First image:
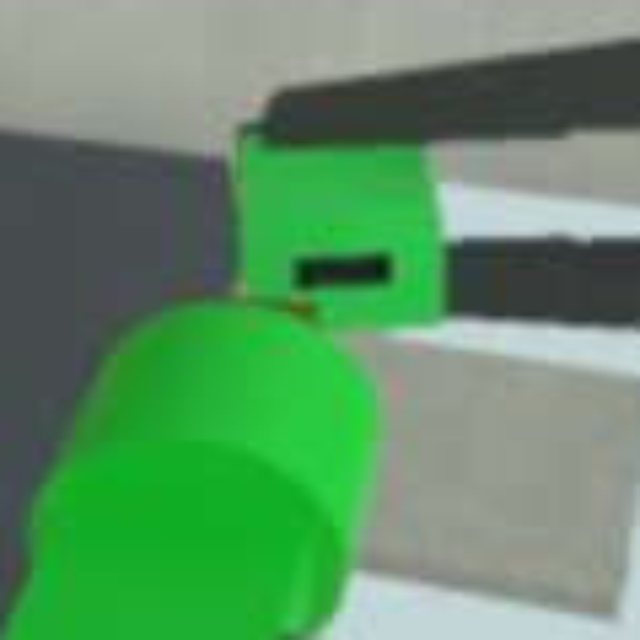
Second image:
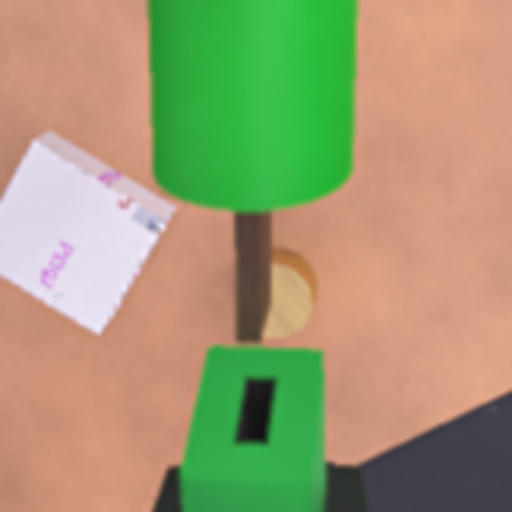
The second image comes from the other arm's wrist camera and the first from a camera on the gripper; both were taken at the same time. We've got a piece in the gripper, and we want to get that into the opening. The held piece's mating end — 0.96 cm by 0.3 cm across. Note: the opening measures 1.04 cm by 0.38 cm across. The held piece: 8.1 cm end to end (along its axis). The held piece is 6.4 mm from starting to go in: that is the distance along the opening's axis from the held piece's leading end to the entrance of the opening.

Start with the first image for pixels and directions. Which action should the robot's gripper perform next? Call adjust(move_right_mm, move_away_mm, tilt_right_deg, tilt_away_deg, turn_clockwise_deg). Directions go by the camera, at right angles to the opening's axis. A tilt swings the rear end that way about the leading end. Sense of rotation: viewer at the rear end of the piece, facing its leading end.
adjust(7.4, -0.3, 12, 2, -1)

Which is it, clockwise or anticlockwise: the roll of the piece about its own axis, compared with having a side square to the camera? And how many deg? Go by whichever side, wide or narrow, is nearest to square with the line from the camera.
Anticlockwise, 18.9°
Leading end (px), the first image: x=274, y=311
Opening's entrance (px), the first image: x=342, y=271
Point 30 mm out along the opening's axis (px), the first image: x=366, y=424
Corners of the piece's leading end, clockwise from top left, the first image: x=230, y=296, x=319, y=302, x=319, y=326, x=231, y=320
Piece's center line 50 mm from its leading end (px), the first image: x=167, y=608
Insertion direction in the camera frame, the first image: [-0.02, -0.35, 0.94]
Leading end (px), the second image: x=254, y=322
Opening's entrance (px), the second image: x=256, y=409
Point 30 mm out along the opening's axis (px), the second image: x=244, y=191
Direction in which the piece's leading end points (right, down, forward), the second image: [-0.02, 0.95, 0.30]
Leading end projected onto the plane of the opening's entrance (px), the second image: x=256, y=364
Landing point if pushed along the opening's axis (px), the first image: x=272, y=282

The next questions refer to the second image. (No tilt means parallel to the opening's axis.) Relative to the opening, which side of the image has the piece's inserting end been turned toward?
Left
